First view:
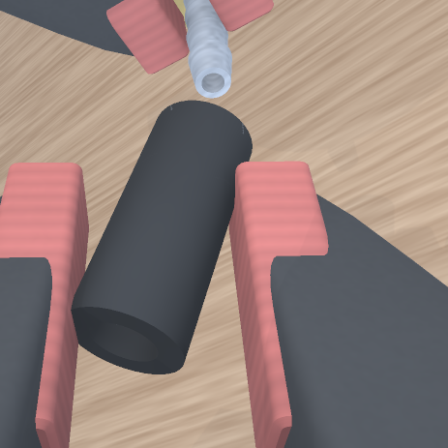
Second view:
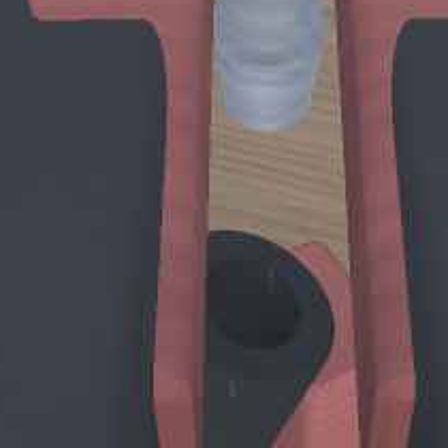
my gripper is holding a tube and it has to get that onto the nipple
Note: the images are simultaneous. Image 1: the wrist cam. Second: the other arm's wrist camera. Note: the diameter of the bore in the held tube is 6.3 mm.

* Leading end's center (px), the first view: [203, 137]
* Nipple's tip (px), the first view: [213, 83]
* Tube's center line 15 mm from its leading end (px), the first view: [161, 246]
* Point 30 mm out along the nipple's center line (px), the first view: [236, 266]
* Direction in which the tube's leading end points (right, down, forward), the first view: [0.31, -0.76, 0.57]
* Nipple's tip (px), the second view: [267, 98]
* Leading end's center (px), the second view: [250, 302]
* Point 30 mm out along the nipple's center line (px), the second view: [257, 400]
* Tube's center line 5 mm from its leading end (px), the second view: [221, 352]
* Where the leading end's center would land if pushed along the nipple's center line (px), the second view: [254, 143]
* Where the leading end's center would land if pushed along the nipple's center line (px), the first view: [196, 66]

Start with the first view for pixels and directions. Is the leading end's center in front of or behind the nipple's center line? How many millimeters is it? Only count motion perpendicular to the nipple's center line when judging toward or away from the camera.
In front, 2.7 mm

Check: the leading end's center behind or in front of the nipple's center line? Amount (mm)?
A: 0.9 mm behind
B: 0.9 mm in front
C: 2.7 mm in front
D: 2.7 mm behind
C

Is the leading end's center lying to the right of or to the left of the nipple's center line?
Left

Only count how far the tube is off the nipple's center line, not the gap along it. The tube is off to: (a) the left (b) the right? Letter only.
a

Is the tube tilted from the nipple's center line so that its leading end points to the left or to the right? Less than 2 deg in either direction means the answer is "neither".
Right

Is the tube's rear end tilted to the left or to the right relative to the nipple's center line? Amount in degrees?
Left, 19 deg

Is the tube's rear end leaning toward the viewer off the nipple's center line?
No

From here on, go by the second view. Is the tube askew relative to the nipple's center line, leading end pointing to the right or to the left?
Right

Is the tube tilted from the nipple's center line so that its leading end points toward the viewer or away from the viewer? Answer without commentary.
Away

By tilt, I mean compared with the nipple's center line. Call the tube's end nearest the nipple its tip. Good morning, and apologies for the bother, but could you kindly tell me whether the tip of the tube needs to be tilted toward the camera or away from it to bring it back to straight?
Toward

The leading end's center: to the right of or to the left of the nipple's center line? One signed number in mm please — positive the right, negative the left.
-0.6
